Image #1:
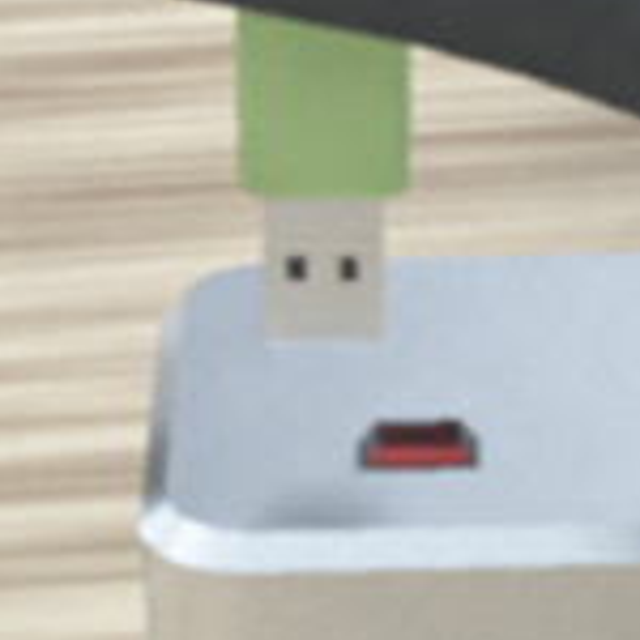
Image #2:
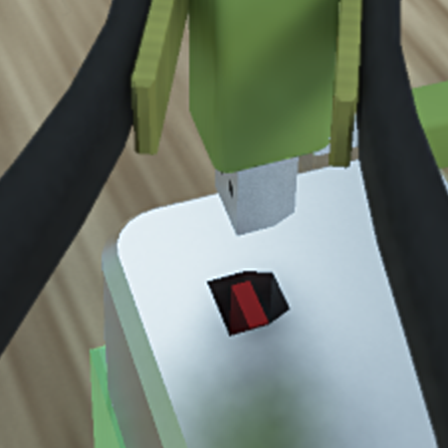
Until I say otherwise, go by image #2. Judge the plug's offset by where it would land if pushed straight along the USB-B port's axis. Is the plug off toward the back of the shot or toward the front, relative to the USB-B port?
Toward the back

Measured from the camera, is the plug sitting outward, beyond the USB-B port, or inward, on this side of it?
Outward

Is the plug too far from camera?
Yes

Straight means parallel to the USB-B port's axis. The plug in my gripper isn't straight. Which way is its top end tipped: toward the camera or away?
Toward the camera.

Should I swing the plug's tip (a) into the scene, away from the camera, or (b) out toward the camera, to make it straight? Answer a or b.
b

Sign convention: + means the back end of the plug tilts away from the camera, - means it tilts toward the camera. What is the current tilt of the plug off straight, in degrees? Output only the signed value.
-3
